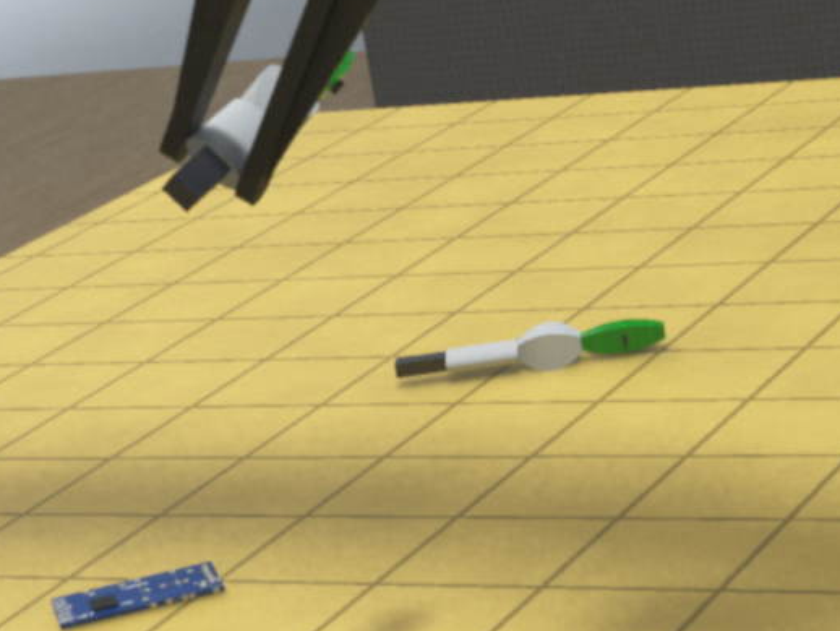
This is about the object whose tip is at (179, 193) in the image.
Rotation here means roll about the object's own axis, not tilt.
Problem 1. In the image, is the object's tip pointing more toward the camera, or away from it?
toward
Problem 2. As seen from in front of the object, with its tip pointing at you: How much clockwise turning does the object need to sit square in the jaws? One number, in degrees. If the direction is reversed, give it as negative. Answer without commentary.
-16
